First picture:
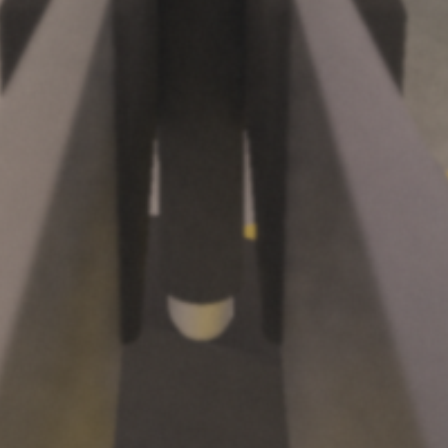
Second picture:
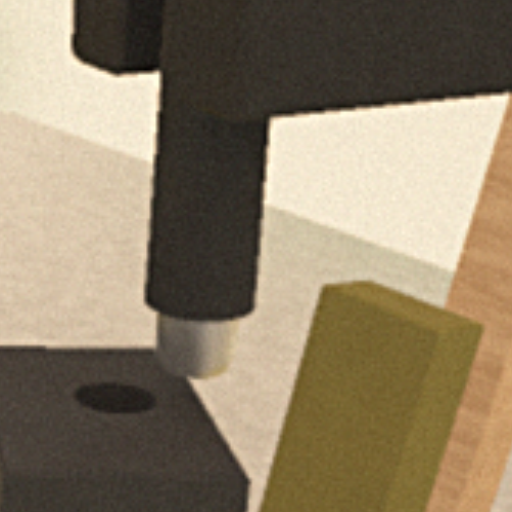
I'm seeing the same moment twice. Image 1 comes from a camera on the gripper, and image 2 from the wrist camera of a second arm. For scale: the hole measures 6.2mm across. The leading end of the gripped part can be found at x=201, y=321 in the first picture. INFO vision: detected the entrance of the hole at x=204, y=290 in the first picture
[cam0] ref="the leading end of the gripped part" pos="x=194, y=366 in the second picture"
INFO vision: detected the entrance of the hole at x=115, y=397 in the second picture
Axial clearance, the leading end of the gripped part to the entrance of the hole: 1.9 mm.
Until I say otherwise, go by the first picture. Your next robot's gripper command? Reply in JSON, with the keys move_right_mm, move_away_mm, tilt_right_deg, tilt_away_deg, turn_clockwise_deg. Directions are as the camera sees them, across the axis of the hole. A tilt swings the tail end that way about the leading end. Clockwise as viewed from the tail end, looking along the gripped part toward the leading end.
{"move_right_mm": 0.2, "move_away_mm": 6.4, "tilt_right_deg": 2, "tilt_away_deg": -2, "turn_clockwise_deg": 0}
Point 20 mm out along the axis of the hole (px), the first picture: x=210, y=117
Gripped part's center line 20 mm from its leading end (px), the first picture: x=201, y=133
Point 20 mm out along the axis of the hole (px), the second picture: x=135, y=134
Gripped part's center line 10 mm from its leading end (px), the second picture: x=203, y=240
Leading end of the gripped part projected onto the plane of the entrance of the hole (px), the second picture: x=191, y=390
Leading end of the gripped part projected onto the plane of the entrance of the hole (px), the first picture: x=200, y=338
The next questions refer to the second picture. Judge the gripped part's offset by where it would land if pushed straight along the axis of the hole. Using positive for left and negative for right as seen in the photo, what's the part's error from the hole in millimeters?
-5.6 mm
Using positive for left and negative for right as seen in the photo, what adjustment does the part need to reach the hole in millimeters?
+5.6 mm
